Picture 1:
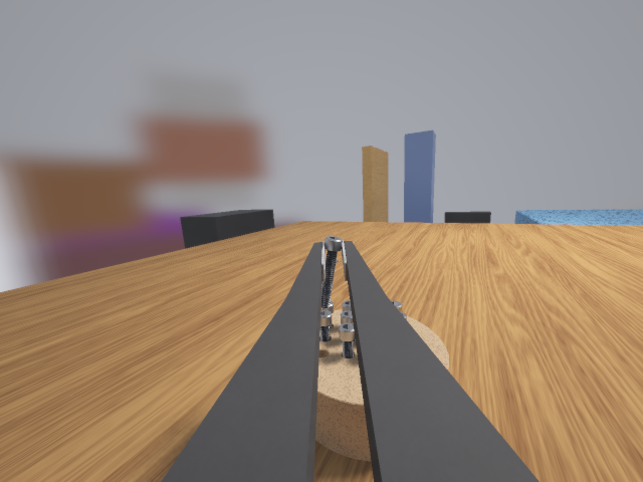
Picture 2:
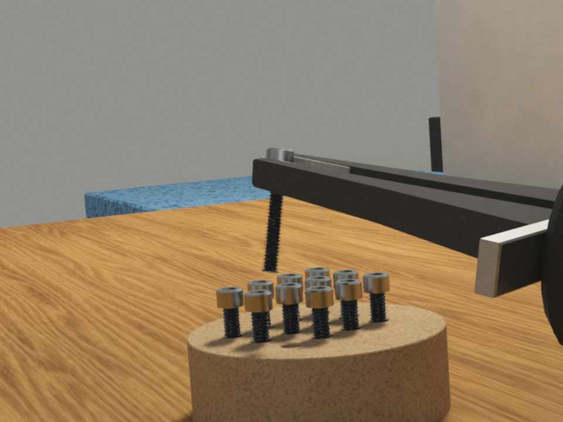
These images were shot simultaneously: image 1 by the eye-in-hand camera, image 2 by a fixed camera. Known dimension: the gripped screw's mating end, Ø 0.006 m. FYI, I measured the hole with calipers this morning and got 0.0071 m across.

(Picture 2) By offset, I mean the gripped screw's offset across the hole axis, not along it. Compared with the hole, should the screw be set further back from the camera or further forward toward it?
Further forward
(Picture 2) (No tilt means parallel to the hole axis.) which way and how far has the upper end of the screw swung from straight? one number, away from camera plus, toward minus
+6.1°
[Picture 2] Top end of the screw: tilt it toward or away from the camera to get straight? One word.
toward
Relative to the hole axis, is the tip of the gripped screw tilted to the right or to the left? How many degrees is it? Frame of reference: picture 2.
Left, 9.0 degrees
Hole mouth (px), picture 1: (322, 352)
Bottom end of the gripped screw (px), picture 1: (324, 306)
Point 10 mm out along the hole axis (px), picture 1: (321, 336)
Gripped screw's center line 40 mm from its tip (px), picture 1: (333, 239)
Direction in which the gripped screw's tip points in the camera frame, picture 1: [-0.13, 0.96, 0.25]
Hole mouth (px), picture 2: (291, 345)
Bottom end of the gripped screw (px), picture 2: (270, 272)
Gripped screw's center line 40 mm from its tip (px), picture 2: (280, 151)
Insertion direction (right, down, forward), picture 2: [0.07, 0.99, 0.11]
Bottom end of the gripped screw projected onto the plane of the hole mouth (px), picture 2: (275, 341)
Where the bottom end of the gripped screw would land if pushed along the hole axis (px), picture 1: (326, 343)
